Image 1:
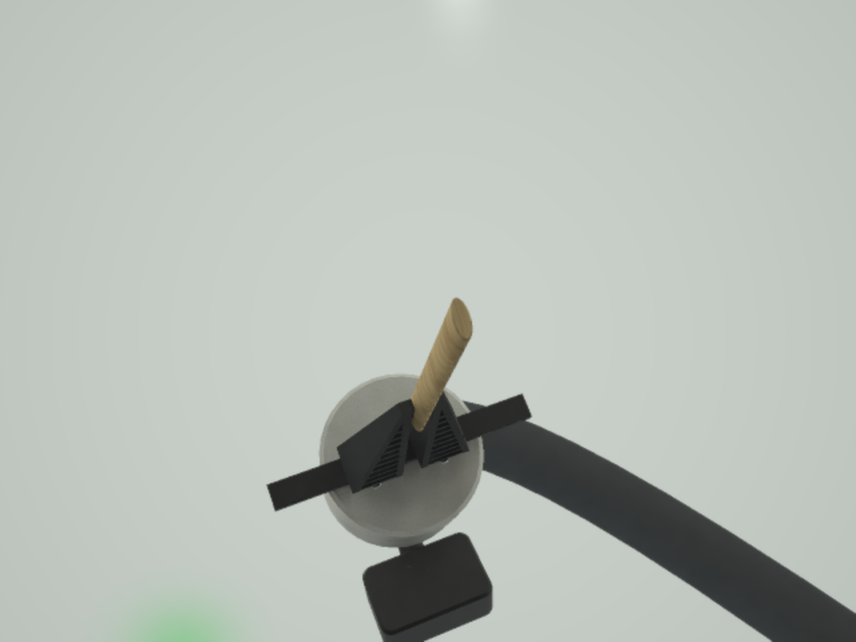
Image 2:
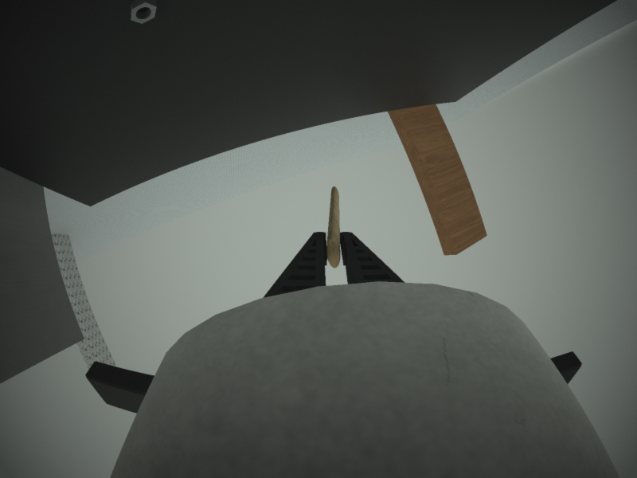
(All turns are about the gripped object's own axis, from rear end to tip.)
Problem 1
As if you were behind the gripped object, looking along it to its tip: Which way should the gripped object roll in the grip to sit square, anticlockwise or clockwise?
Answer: Clockwise
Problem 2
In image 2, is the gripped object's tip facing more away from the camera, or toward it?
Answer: Away
